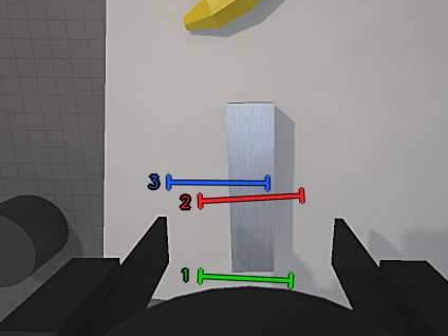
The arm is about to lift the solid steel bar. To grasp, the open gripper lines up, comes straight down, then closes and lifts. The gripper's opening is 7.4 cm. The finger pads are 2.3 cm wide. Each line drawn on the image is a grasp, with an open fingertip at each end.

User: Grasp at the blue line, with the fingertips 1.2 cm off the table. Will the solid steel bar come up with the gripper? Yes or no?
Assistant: No
